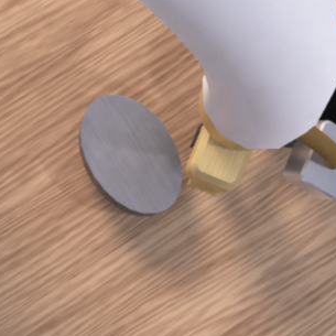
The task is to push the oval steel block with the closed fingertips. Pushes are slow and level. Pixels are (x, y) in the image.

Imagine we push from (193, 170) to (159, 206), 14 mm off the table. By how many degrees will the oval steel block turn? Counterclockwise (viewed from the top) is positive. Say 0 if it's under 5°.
-22
